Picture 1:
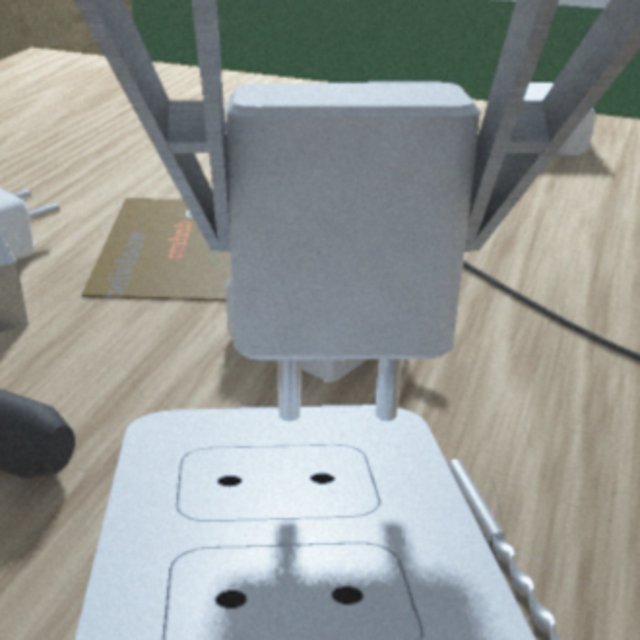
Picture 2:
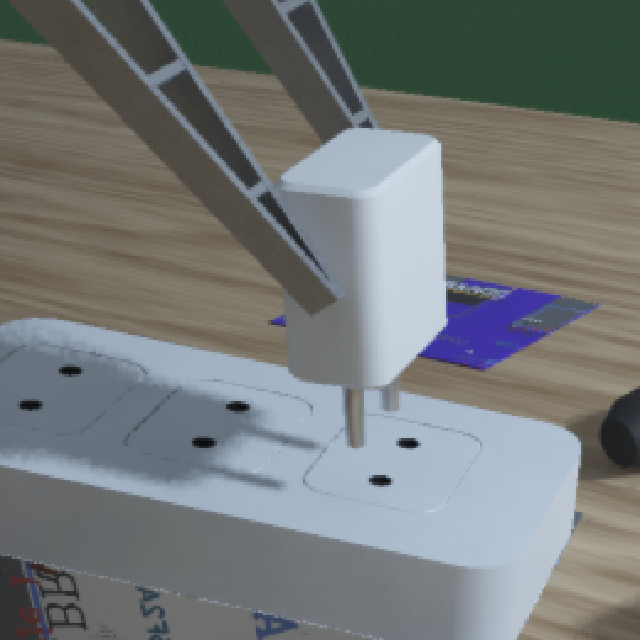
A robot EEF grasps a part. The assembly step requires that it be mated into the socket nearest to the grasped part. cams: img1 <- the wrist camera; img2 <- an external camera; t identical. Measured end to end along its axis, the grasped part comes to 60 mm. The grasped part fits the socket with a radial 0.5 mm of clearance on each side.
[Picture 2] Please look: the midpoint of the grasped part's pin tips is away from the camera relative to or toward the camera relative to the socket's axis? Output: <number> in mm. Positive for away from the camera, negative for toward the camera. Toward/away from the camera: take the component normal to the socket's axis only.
-11.2
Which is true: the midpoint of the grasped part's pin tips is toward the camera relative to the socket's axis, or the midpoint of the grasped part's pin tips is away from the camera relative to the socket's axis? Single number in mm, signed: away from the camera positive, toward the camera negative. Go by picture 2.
-11.2
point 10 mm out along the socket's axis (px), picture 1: (276, 435)
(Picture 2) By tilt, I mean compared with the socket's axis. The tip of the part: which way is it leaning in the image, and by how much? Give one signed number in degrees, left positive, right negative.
-6°
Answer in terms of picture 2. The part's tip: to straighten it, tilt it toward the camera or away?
Away, by 2°.
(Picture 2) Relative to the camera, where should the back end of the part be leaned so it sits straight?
Toward the camera
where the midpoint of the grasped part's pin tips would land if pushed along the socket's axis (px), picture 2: (370, 484)
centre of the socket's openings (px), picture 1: (276, 479)
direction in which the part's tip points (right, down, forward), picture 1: [0.00, 0.84, 0.54]
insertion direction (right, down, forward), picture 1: [0.00, 0.90, 0.45]
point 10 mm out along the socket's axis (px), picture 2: (397, 421)
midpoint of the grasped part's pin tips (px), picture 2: (373, 426)
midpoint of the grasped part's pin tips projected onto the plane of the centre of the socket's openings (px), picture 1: (335, 481)
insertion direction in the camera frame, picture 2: [-0.13, 0.86, 0.49]
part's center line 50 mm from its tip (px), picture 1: (348, 155)
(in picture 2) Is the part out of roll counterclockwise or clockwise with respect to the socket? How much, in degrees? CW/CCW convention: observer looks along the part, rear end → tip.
clockwise, 3 degrees
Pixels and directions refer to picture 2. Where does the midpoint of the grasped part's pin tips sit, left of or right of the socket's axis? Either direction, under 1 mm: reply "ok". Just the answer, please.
left
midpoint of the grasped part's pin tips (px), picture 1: (337, 417)
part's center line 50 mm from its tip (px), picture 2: (362, 203)
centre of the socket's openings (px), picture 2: (394, 461)
